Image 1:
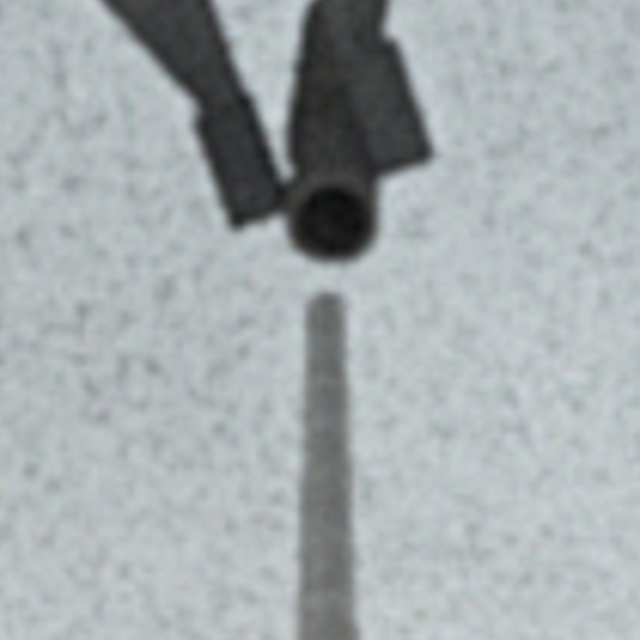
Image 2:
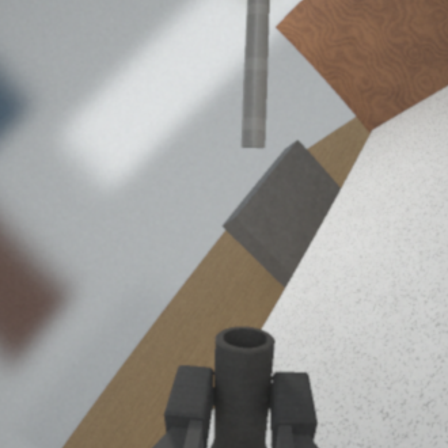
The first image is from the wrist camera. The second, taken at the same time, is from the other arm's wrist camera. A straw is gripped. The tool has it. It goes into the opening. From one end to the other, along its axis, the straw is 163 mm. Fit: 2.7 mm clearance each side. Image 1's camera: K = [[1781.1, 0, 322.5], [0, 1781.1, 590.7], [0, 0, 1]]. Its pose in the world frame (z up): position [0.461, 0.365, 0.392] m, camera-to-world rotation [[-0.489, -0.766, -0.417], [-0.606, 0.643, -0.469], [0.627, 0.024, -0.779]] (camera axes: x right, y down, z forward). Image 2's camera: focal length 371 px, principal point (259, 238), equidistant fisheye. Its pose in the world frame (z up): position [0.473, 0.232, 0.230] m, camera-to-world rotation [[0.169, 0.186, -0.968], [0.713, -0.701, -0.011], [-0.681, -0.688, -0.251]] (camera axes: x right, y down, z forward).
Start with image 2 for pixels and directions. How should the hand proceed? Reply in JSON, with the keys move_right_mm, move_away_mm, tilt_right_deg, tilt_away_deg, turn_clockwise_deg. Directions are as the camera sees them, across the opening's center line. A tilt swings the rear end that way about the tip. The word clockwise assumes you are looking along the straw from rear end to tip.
{"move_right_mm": 0.7, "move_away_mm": 2.1, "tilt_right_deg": 2, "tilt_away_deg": 1, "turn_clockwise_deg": 0}
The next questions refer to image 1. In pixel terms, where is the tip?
(325, 310)
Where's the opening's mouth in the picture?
(332, 219)
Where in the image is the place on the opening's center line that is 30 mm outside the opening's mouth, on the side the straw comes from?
(328, 292)
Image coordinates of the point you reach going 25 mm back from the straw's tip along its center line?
(326, 384)
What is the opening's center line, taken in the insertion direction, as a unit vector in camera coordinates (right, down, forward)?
[0.02, -0.49, 0.87]
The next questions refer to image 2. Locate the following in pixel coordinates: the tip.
(253, 147)
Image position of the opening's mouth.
(245, 337)
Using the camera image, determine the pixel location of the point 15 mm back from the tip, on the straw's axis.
(255, 76)
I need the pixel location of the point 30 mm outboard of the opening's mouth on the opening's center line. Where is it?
(252, 208)
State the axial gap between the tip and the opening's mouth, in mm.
43
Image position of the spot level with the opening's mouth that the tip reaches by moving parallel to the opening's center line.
(242, 341)
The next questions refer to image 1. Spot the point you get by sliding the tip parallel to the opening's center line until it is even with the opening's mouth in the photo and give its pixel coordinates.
(331, 204)
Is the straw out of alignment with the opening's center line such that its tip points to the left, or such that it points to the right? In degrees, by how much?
1° left
